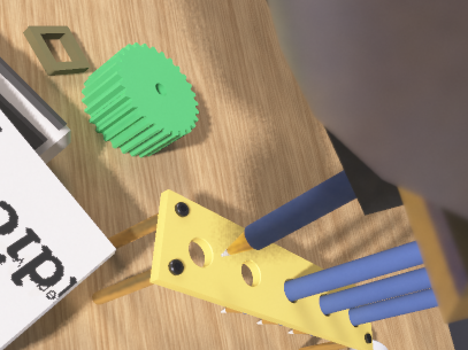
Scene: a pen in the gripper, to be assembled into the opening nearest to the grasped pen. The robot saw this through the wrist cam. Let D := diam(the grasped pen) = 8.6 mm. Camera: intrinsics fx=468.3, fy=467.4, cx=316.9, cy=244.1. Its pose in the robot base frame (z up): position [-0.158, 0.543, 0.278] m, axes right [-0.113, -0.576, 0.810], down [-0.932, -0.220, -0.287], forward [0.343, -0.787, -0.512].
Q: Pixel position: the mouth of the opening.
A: (201, 252)
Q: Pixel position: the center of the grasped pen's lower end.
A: (221, 255)
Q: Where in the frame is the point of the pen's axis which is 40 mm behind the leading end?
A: (317, 202)
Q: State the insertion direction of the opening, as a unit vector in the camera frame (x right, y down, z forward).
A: [-0.81, 0.29, 0.51]
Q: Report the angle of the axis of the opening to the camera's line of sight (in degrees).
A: 46°
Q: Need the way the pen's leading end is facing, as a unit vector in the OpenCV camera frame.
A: [-0.79, 0.40, 0.47]
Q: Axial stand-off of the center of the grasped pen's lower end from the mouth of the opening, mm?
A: 7.3 mm
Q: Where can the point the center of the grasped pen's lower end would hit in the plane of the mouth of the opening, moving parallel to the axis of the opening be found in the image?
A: (206, 261)
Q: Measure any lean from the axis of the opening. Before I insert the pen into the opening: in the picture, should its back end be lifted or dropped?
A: Dropped
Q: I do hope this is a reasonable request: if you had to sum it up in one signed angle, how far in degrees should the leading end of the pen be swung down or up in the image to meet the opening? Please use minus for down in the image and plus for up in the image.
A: +6°
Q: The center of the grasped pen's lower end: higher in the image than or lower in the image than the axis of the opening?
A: Lower
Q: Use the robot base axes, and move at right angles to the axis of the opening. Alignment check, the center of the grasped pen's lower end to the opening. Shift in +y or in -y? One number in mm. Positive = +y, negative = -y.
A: 2.2
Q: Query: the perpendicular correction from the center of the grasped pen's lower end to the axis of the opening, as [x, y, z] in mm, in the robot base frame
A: [2.8, 2.2, 0.0]
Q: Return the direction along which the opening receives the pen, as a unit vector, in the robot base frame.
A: [0.00, 0.00, -1.00]
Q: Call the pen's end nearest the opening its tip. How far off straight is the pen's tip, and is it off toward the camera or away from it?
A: 3°, toward the camera
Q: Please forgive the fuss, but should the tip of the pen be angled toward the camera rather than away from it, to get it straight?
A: No
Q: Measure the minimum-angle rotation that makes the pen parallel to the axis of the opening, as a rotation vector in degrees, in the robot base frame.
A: [0, -7, 0]
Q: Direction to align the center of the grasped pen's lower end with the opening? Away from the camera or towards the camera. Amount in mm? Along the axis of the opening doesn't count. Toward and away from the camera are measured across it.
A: Towards, 0.6 mm
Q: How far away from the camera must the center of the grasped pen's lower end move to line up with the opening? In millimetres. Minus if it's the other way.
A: -0.6
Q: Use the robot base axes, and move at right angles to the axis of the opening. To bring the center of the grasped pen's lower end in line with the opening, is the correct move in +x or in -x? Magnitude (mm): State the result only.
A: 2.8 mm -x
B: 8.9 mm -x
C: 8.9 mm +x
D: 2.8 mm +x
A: D
